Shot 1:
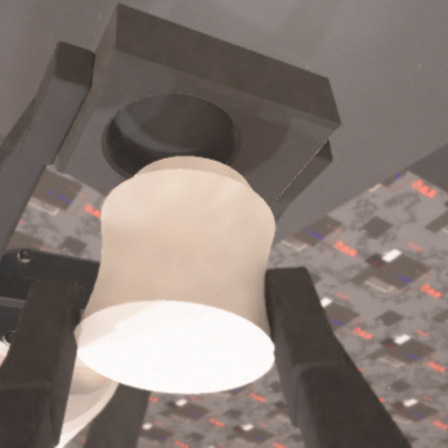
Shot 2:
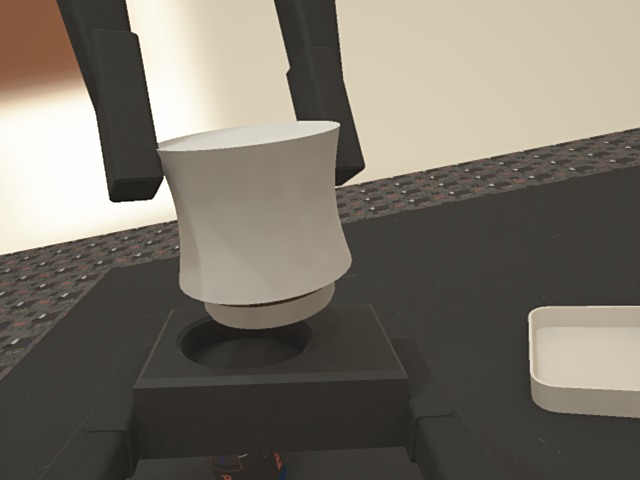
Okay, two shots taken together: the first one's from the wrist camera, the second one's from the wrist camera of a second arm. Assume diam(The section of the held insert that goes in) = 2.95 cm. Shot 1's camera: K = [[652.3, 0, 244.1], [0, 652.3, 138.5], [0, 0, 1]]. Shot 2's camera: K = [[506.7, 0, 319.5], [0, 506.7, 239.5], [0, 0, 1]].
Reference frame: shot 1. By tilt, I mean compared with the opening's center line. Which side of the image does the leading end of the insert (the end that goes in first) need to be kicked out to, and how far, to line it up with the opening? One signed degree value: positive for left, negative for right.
8°

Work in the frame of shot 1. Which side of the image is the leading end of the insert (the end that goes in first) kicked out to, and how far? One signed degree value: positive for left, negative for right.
-8°

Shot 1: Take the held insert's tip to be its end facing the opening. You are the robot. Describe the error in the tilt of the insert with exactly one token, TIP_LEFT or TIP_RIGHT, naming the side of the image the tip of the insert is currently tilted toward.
TIP_RIGHT

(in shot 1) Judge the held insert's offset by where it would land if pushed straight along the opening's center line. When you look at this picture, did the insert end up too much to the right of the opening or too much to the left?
right

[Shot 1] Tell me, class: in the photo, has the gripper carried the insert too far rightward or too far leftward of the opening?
It has carried it too far rightward.

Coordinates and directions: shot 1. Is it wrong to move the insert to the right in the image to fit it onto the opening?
Yes

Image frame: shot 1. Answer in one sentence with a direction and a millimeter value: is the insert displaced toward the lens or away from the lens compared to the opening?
It is displaced 6.3 mm away from the lens.

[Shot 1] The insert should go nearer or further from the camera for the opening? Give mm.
Nearer, 6.3 mm.

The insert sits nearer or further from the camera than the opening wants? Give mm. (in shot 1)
Further, 6.3 mm.
